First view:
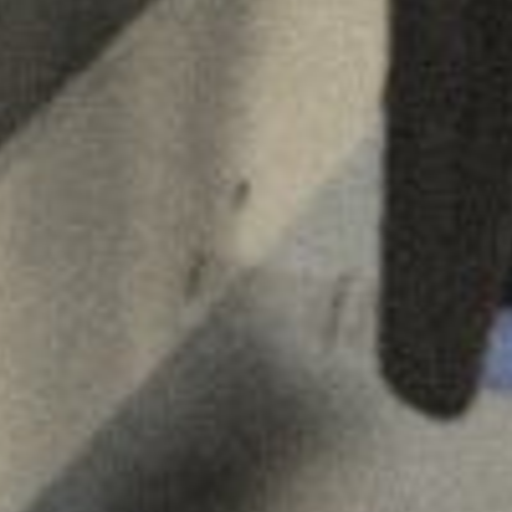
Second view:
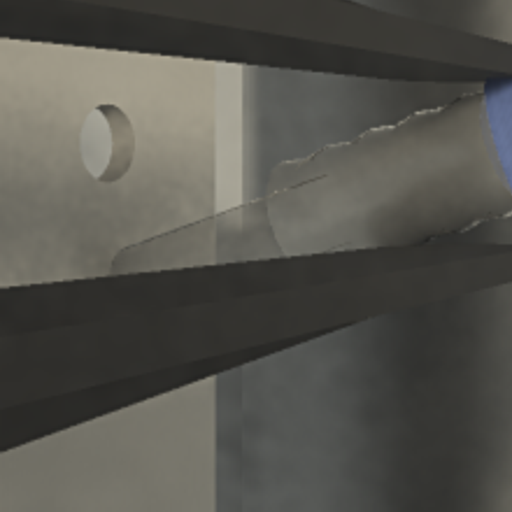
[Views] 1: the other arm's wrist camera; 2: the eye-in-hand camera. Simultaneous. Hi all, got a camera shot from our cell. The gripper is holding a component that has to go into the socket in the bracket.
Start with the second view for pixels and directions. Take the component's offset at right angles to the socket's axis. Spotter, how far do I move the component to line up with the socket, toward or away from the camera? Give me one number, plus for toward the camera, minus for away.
+1 mm

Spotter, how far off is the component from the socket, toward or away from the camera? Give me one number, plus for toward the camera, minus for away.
-1 mm

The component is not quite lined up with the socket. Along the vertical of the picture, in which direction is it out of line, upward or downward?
Downward

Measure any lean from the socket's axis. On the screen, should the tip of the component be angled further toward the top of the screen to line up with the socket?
Yes

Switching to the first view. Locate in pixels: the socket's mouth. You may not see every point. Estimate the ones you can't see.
(234, 205)

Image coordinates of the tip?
(194, 276)

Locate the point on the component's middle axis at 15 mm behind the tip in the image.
(321, 306)

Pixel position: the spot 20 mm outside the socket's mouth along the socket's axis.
(378, 279)

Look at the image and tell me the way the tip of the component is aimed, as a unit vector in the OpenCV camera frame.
[-0.94, -0.23, 0.23]

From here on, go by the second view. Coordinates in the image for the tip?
(135, 281)

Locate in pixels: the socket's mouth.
(108, 143)

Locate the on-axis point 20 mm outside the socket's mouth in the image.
(321, 142)

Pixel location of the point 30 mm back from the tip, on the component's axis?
(449, 169)

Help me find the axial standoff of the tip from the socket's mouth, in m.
0.002 m

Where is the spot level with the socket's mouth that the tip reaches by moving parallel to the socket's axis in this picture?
(111, 280)

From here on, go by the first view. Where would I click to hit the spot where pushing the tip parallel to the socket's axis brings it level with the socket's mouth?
(177, 267)
